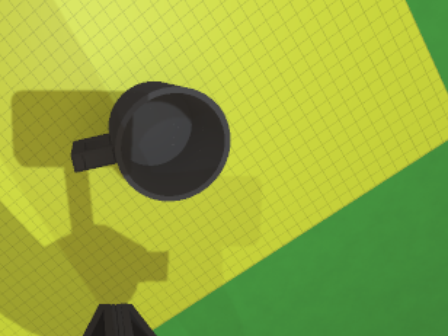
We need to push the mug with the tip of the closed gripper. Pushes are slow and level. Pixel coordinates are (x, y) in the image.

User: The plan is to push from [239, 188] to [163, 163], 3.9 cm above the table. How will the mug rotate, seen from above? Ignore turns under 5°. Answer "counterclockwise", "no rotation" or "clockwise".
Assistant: clockwise
